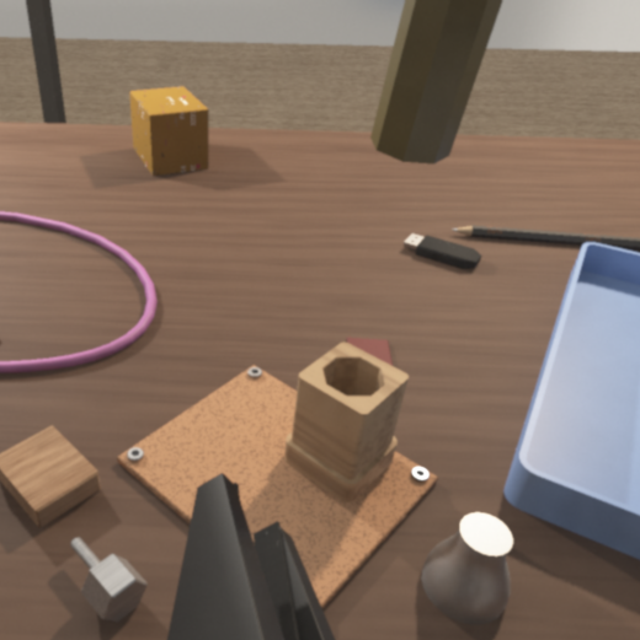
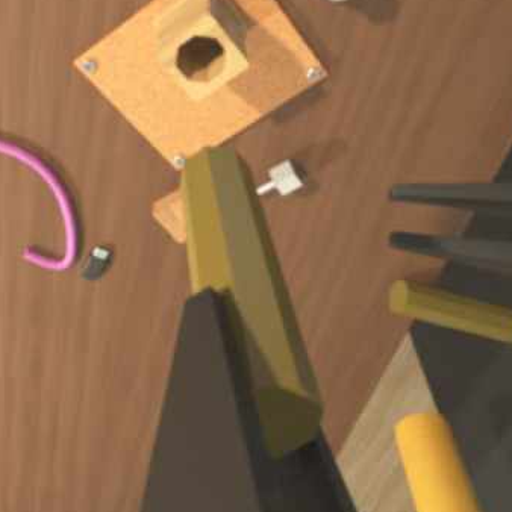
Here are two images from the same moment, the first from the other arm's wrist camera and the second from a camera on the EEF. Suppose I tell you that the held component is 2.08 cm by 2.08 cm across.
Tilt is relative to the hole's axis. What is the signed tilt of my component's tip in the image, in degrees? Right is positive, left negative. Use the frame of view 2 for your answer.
-5°

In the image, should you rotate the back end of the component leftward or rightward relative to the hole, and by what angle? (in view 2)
Leftward, 5°

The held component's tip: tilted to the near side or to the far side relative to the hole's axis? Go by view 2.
far side

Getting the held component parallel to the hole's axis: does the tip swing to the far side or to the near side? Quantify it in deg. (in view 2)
near side, 3 deg

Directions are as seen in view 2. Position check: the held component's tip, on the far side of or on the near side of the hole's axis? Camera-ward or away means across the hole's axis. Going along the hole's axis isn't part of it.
near side

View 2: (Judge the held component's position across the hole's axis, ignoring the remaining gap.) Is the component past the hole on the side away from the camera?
No
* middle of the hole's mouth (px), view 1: [353, 375]
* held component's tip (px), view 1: [409, 146]
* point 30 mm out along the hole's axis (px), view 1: [366, 308]
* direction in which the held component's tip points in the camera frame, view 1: [-0.08, 0.75, 0.65]
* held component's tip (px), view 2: [214, 175]
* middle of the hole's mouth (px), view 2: [202, 59]
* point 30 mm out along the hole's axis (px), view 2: [203, 93]
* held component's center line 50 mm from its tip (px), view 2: [238, 287]
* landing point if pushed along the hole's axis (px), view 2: [208, 54]
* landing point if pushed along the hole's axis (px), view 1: [362, 379]

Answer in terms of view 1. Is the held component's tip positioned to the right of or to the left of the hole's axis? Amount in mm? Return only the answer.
right, 3.5 mm

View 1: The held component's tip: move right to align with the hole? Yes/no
no
